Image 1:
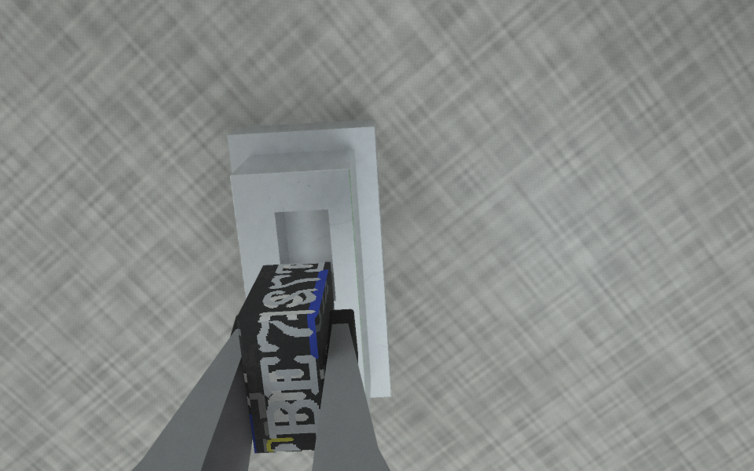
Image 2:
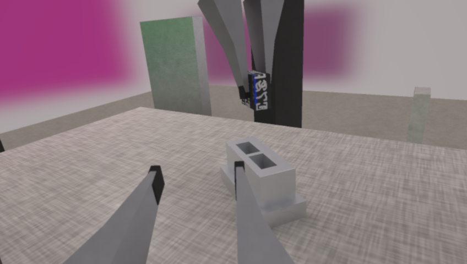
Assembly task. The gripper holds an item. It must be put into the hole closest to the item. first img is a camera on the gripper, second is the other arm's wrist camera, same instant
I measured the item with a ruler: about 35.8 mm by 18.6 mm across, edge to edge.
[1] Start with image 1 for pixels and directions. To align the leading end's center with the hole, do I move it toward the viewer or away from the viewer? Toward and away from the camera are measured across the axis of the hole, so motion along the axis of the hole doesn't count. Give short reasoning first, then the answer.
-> Image 1: leading end at (303, 321), hole at (305, 257)
Image 2: leading end at (255, 106), hole at (262, 160)
Let g be the gap along the axis, d the offset away from image 1's camera, and s the offset to the right in image 1
s ≈ 5.4 mm
In image 1 it looks 17.5 mm out along the axis: 0.35 g + 0.94 d - 0.03 s = 17.5
In image 2 it looks 60.0 mm out along the axis: 0.89 g + 0.45 d - 0.03 s = 60.0
Solving: g = 71.6 mm, d = -7.9 mm
Answer: Away
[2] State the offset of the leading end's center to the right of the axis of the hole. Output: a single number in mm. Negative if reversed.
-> 5.4
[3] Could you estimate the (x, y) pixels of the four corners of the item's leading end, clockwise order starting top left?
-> (266, 266), (328, 263), (337, 373), (279, 376)
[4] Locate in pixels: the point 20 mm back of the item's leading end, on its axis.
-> (294, 354)
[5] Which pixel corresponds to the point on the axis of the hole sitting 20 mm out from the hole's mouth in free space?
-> (299, 275)
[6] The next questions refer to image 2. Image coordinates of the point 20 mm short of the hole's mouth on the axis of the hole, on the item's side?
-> (261, 145)
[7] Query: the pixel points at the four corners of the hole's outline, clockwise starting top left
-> (248, 156), (262, 153), (277, 165), (261, 169)
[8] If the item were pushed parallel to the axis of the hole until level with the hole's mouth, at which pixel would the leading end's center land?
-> (258, 164)
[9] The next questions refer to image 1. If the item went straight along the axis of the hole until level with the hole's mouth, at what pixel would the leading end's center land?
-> (324, 243)
